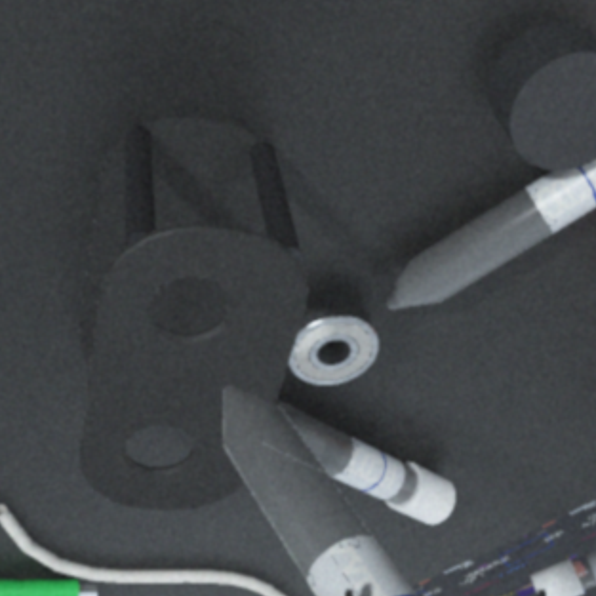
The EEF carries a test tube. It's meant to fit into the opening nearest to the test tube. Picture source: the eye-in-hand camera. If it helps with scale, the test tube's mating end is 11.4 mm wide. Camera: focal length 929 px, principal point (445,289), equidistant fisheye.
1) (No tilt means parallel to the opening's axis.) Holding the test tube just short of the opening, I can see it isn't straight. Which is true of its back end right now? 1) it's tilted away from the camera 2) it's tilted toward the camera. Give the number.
2
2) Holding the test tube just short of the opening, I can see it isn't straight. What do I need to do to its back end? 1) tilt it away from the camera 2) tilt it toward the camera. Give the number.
1
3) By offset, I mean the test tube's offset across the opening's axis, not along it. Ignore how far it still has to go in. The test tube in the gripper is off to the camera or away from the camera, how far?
Away from the camera, 9.6 mm.
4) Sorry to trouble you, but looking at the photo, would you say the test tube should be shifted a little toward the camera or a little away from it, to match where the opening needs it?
toward
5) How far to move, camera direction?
9.6 mm toward the camera.
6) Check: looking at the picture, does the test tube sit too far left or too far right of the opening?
Too far right
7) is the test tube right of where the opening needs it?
yes
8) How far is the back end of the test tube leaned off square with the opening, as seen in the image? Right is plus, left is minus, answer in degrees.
17°
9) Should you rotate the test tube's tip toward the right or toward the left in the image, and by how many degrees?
Toward the right, 17°
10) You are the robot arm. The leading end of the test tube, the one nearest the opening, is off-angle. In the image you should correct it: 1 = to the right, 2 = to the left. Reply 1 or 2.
1
